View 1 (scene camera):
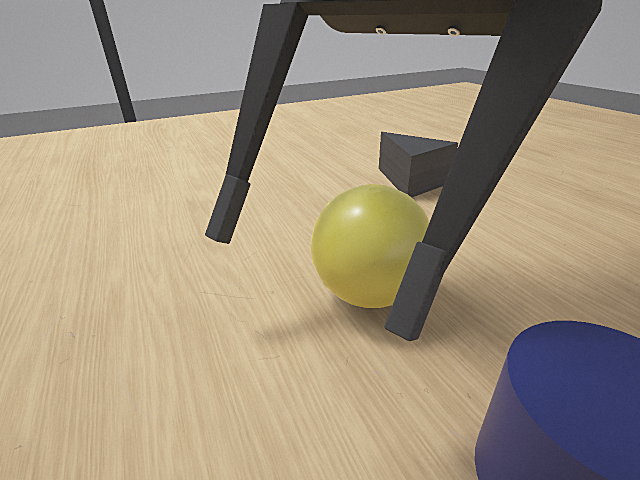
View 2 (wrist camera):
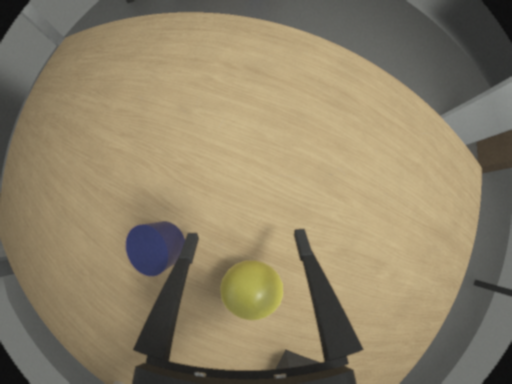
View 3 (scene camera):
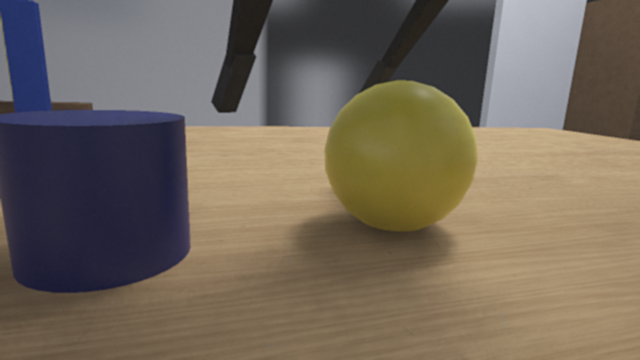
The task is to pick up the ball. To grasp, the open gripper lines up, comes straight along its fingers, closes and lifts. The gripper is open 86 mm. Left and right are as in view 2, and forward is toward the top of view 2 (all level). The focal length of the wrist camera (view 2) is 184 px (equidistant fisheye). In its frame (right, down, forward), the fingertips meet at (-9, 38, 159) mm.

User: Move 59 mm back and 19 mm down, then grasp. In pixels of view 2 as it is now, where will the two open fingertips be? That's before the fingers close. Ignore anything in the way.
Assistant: (206, 285) and (288, 284)

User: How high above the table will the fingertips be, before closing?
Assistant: 31 mm

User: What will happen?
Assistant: It's held firmly, and lifts cleanly.

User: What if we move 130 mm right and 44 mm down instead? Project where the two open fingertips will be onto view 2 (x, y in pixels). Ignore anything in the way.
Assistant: (321, 228) and (379, 221)

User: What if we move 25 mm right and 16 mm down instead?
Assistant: (228, 233) and (315, 229)
